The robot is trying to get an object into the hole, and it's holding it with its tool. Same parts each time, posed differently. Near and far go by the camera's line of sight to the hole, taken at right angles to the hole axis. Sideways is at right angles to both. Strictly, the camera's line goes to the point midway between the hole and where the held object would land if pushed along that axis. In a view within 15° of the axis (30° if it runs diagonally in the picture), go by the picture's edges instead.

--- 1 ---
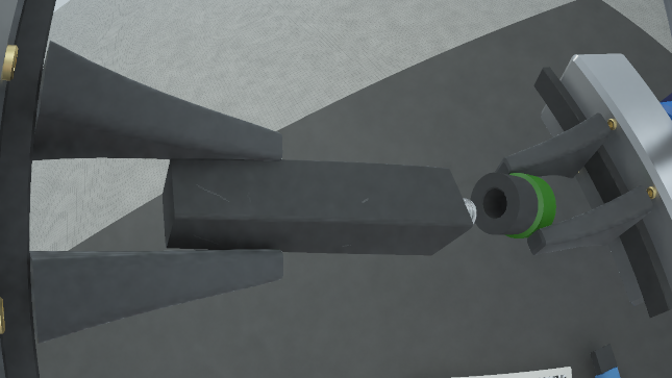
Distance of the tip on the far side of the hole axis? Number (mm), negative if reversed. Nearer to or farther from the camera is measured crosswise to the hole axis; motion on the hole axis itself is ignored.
1.2
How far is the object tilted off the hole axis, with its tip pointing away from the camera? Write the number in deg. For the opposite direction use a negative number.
-1
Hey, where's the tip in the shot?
(465, 213)

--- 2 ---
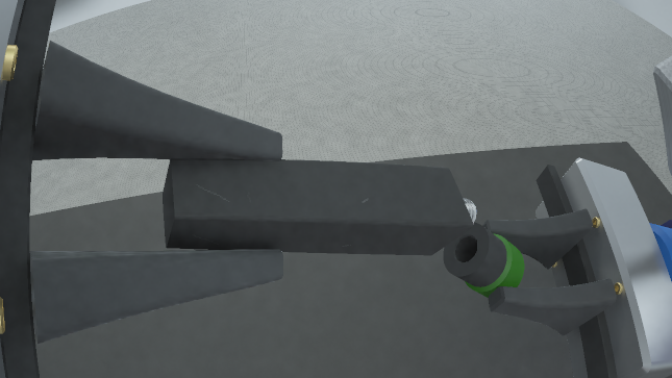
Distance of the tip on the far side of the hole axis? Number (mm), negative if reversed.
-9.7
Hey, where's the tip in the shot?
(465, 213)

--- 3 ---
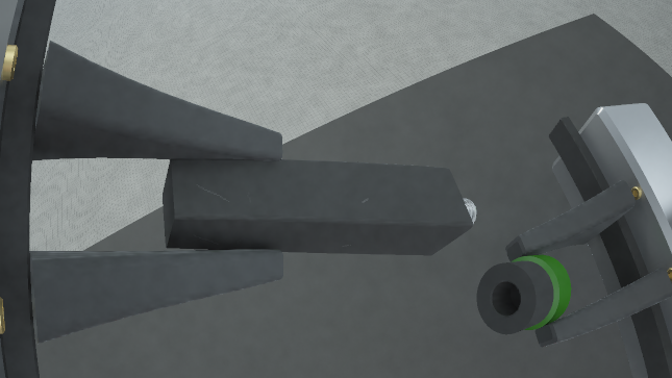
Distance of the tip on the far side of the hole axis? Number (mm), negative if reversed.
13.4
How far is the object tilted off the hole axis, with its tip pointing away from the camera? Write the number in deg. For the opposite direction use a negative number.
-4
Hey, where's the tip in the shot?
(465, 213)

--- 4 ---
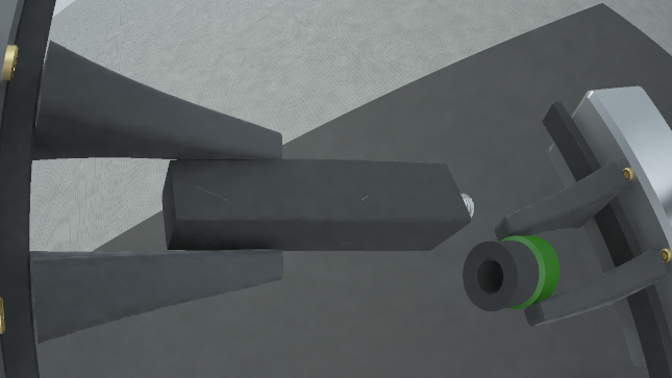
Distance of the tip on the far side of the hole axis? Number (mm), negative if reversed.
9.8
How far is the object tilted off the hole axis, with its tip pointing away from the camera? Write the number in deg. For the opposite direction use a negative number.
0
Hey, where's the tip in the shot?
(463, 208)

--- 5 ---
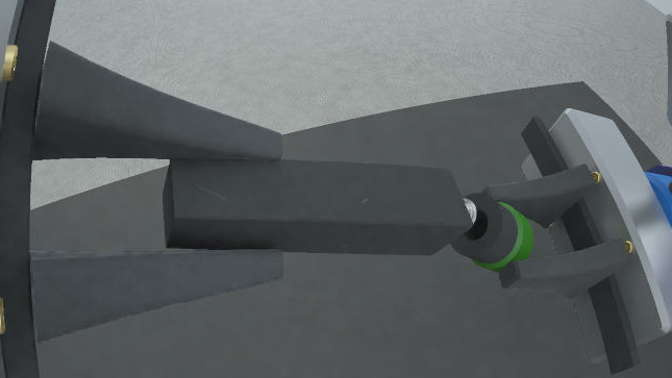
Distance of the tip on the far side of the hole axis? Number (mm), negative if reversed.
1.4
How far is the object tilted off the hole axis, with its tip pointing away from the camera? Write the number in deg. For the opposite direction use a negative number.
-3
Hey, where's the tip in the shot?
(465, 213)

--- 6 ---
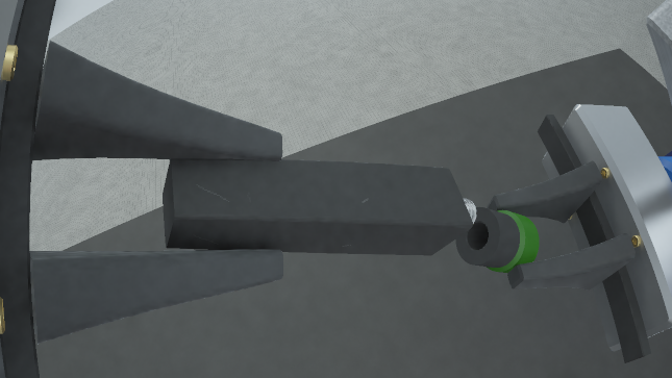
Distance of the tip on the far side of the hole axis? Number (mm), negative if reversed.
-8.8
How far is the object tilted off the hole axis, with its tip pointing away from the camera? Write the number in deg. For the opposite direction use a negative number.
3
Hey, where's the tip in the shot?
(465, 213)

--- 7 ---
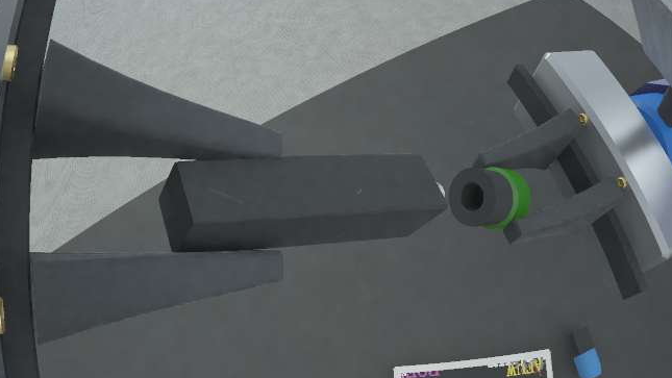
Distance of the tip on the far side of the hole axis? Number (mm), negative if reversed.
4.8
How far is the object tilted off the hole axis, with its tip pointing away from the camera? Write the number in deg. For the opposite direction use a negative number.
7
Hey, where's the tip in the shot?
(433, 195)

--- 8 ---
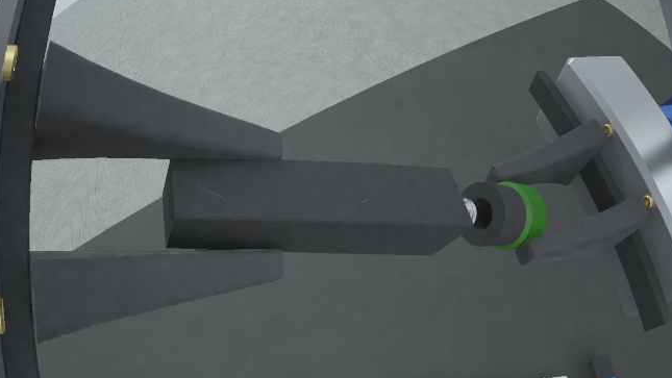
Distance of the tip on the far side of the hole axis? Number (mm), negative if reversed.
0.0
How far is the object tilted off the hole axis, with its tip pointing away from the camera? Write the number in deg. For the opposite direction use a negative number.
0
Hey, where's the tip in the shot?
(465, 213)
